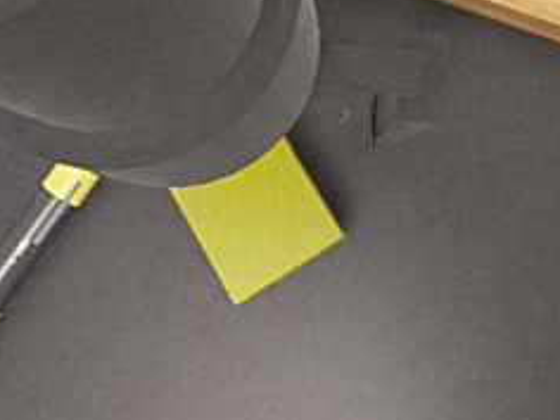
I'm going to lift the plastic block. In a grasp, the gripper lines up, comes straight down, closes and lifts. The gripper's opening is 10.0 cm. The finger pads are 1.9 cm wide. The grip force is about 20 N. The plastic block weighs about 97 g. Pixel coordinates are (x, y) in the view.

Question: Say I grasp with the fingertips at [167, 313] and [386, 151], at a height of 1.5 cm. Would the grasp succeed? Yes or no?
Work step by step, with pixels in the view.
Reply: Way in: clear.
The fingers overlap it by 2.6 cm from their tips.
Width at the pads: 4.3 cm
Once gripped, the pads press on it head-on.
Weight: about 97 g
Center of mass: [252, 196], 1.6 cm horizontally from the middle of where it's gripped
The pads can hold that.
Answer: Yes
